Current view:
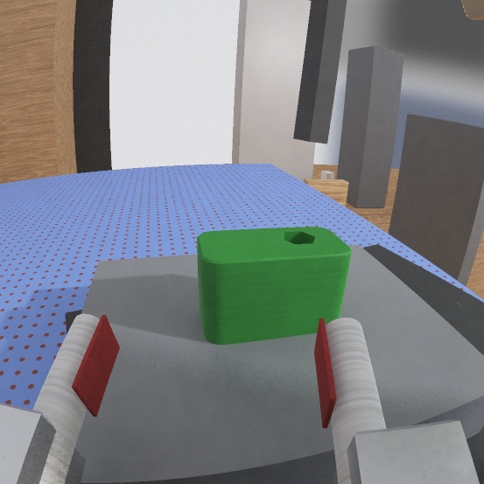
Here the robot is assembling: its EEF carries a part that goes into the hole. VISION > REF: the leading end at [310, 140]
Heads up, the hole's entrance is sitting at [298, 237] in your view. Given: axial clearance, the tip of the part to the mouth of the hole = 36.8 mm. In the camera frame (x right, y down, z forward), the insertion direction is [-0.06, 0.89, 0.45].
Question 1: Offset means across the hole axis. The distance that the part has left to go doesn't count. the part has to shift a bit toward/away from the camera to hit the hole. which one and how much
toward, 3.0 mm
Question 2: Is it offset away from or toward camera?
Away
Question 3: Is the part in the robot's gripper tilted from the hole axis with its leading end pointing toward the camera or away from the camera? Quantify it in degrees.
1 degree toward
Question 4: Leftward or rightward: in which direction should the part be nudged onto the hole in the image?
Leftward
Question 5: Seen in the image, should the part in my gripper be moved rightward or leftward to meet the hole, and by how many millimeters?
Leftward, 1.3 mm
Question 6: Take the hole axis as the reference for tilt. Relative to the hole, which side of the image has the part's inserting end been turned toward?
Left
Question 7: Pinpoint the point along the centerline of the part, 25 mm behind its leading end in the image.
[320, 73]
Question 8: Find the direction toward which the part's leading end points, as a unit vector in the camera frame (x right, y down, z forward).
[-0.11, 0.89, 0.43]
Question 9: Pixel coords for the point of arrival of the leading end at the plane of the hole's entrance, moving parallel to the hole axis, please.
[301, 235]
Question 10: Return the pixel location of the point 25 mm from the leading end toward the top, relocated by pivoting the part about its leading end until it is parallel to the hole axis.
[316, 72]
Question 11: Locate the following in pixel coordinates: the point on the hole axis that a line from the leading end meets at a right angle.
[307, 141]
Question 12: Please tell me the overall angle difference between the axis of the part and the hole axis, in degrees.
3
